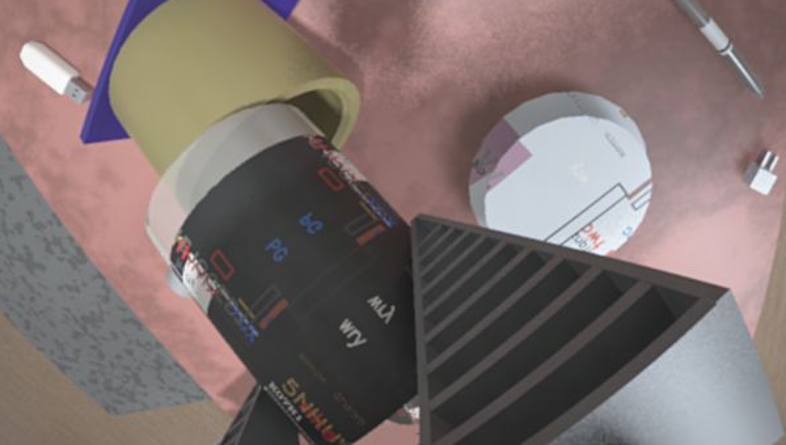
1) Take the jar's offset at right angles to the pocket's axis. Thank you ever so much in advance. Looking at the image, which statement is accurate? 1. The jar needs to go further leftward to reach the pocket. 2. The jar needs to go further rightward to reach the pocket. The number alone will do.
2
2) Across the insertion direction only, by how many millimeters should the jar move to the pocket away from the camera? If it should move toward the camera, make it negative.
+21 mm
